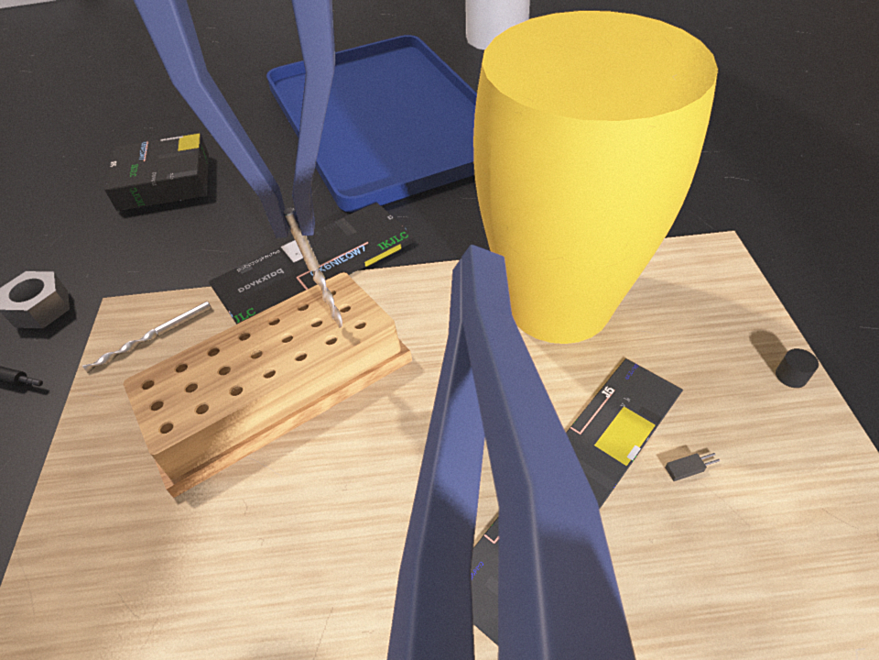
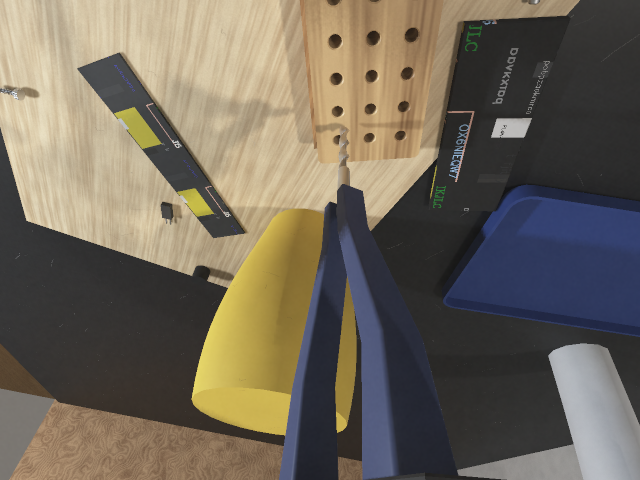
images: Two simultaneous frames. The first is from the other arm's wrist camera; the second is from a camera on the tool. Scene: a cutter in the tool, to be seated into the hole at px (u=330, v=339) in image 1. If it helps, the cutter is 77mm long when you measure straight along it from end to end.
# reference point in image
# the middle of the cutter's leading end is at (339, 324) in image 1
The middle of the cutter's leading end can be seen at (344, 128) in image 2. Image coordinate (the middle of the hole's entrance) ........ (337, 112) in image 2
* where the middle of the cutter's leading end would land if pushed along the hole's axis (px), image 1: (341, 329)
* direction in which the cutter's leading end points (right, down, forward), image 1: [0.16, 0.63, 0.76]
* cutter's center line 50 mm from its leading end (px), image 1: (308, 255)
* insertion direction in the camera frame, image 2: [-0.02, -0.75, 0.66]
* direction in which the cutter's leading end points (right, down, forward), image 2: [0.06, -0.68, 0.73]
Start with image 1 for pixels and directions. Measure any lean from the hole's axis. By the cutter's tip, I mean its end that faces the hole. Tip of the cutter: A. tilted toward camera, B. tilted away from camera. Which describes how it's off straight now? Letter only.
B
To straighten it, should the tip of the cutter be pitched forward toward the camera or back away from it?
The tip should be pitched forward toward the camera.
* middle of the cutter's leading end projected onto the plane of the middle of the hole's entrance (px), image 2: (344, 125)
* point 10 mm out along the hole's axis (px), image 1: (326, 326)
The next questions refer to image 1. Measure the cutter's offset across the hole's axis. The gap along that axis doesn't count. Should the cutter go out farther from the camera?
No
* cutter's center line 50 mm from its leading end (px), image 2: (343, 180)
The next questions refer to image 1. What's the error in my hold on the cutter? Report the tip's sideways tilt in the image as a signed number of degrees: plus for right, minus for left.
4.6°
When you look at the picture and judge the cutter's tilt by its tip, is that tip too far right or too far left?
The tip is too far right.
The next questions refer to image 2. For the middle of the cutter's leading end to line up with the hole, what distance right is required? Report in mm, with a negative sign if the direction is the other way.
-2.7
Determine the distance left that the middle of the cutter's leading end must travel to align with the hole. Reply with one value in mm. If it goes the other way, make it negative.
2.7
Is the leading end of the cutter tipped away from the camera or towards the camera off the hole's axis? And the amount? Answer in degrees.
away, 6.0°
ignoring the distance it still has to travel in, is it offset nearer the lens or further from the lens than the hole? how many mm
further from the lens, 8.3 mm
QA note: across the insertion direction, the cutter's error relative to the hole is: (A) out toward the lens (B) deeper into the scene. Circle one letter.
B
